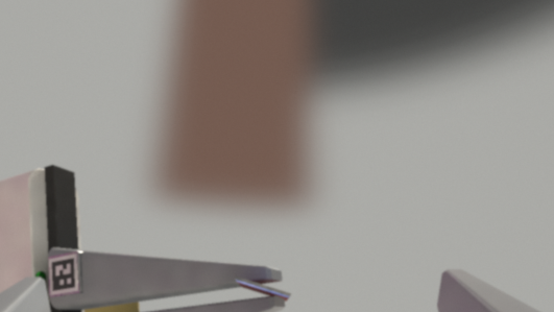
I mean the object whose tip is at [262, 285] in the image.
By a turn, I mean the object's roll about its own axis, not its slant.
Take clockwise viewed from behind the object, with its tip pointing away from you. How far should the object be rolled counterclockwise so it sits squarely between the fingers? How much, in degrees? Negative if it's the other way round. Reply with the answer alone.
-23
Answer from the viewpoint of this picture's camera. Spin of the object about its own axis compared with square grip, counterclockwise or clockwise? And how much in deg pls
23 deg clockwise
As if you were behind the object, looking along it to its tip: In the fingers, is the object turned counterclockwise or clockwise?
Counterclockwise
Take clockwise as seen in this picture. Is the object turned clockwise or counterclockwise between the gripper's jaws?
Clockwise
